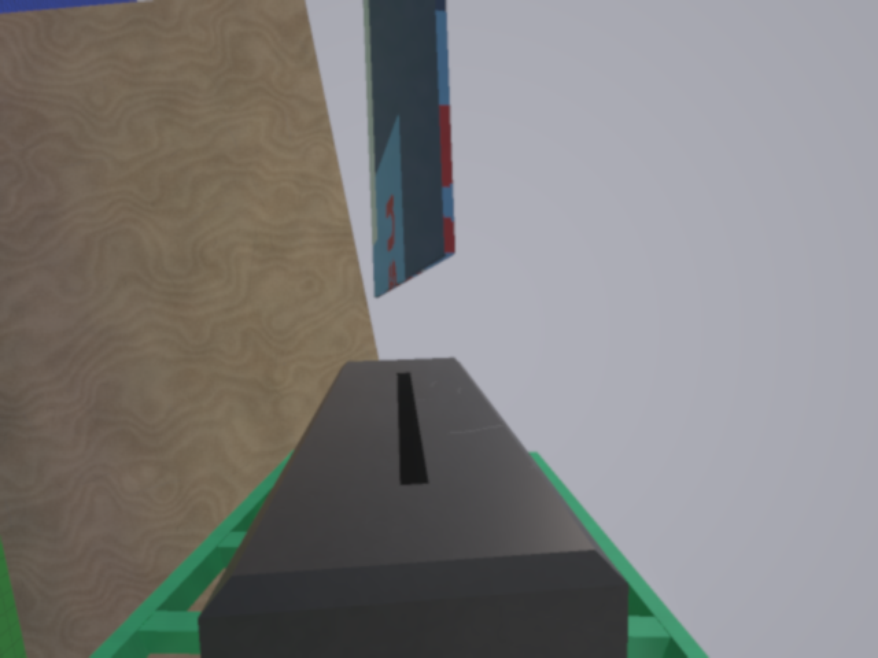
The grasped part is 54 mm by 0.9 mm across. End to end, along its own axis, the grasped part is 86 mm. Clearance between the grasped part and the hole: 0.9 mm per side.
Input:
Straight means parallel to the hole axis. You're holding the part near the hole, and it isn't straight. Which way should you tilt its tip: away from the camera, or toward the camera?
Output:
away
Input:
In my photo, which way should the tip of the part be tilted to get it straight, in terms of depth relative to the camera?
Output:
Away from the camera
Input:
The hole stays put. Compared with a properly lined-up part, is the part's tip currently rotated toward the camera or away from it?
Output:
The tip is rotated 6° toward the camera.
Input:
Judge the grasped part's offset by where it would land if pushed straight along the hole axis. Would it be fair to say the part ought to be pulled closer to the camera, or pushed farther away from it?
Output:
pushed
